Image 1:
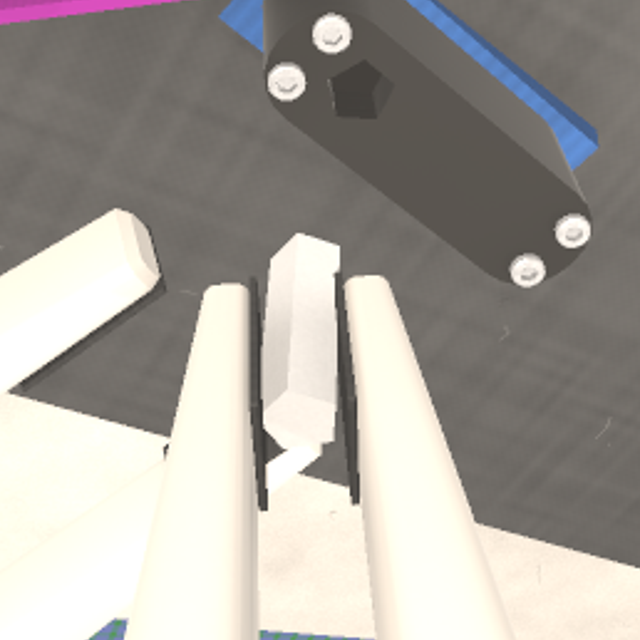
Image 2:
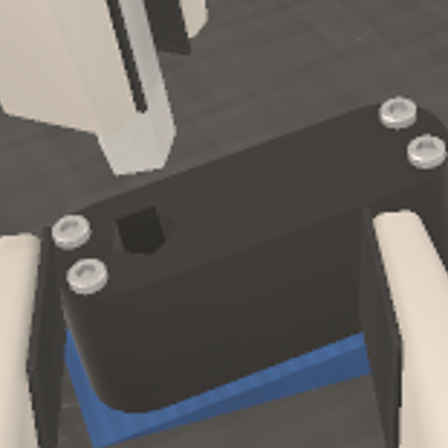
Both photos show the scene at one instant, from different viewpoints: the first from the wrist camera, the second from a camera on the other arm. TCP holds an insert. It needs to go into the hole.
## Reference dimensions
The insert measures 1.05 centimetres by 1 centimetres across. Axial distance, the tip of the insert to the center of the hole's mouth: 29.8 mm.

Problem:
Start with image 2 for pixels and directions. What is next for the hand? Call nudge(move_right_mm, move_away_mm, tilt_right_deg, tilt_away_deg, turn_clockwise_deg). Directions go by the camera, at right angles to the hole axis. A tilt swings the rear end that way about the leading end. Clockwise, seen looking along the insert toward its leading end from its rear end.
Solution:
nudge(-2.7, 16.0, 0, 6, 21)
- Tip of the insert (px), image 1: [308, 261]
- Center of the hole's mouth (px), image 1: [360, 92]
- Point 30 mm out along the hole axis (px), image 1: [376, 184]
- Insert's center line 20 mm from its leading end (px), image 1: [302, 352]
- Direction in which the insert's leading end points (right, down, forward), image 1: [0.03, -0.59, 0.80]
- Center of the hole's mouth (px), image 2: [142, 231]
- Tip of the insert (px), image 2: [138, 147]
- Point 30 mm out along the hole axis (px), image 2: [98, 83]
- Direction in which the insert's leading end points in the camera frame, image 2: [0.15, 0.66, 0.74]
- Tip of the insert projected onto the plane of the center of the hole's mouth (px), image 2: [180, 296]
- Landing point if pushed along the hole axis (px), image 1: [300, 163]

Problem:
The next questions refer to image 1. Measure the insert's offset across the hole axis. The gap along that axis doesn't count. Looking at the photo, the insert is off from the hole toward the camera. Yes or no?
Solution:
No

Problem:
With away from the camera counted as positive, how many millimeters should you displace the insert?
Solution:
-11.7 mm
